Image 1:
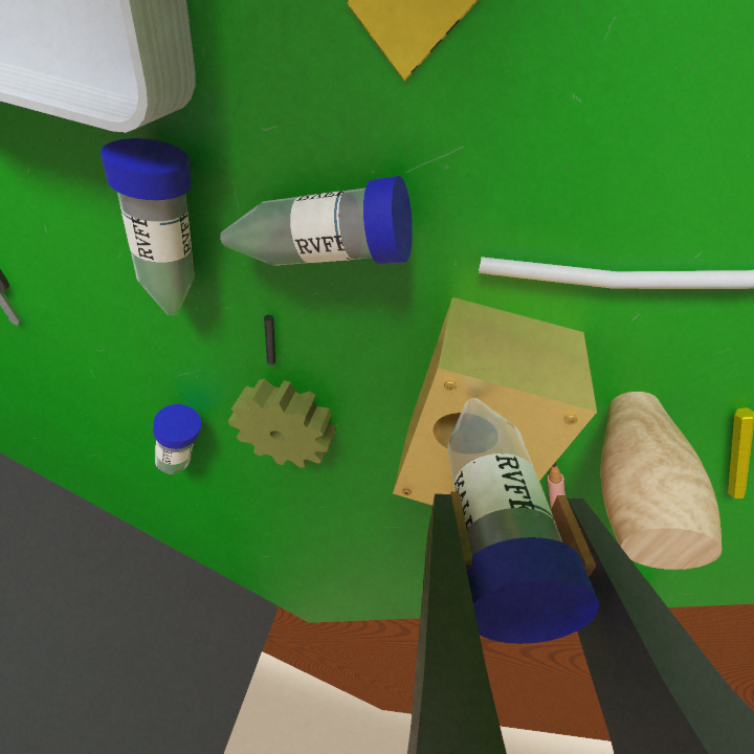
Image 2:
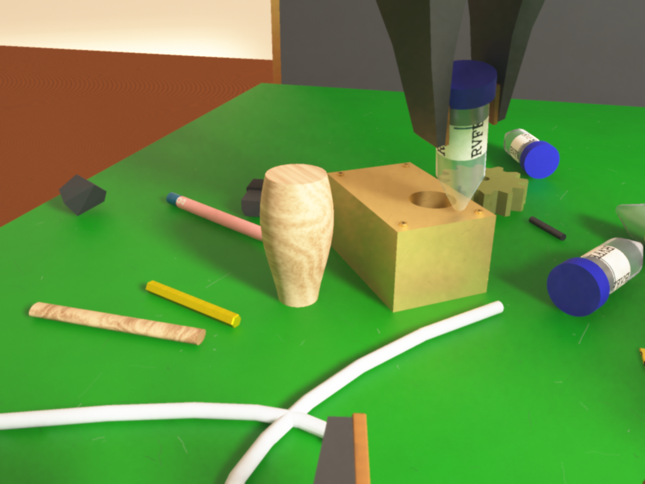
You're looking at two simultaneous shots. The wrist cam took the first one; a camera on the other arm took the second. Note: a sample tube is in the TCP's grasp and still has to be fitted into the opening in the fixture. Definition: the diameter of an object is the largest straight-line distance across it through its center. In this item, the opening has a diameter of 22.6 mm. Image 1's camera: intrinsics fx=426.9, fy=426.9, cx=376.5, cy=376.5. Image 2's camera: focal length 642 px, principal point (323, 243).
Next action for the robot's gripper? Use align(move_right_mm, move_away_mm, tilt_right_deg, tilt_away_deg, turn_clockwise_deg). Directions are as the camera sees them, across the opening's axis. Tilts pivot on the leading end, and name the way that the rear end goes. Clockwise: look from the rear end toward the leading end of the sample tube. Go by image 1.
align(-1.5, 18.7, -14, 9, 0)
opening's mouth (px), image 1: (464, 434)
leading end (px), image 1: (472, 404)
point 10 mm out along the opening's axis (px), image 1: (462, 457)
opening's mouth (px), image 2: (432, 199)
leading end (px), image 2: (459, 207)
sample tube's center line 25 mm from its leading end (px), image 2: (460, 160)
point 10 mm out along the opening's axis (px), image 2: (433, 179)
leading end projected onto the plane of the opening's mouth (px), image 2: (458, 212)
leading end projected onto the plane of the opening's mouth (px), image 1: (473, 398)

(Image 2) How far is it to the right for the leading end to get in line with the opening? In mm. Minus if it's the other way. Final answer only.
-12.5

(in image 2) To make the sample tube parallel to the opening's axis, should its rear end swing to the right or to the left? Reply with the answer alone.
right

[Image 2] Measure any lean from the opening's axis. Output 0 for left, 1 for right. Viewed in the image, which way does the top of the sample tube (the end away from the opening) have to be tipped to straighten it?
1
